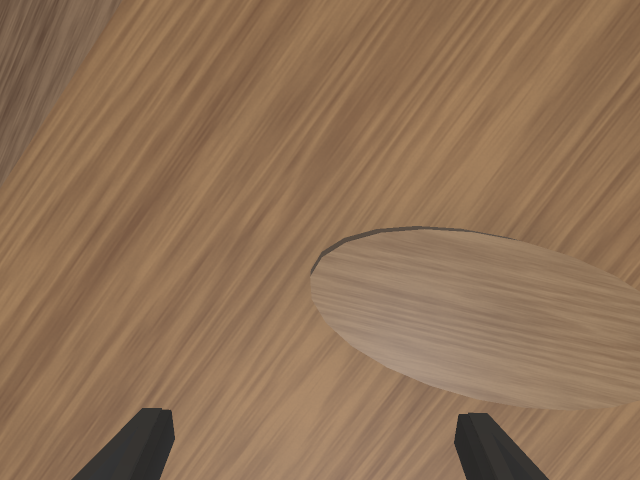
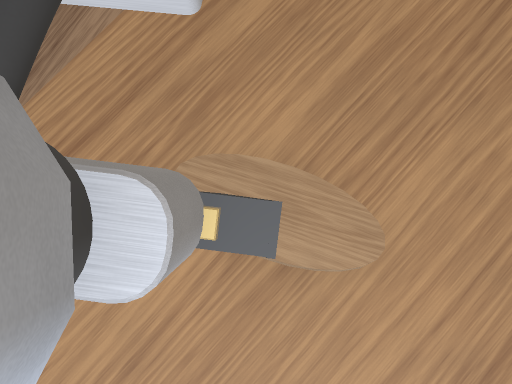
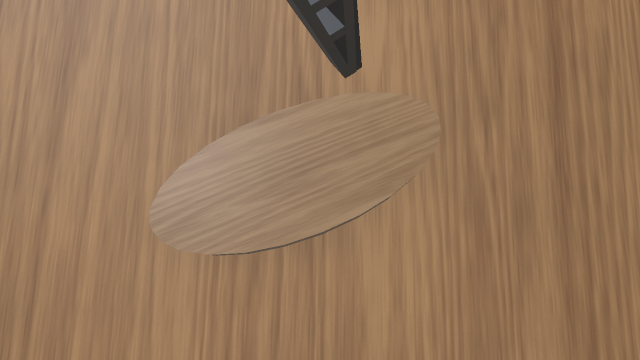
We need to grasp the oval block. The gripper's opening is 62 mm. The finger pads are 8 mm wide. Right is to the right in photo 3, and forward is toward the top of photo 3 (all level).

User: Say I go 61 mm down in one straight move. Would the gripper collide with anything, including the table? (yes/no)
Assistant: yes
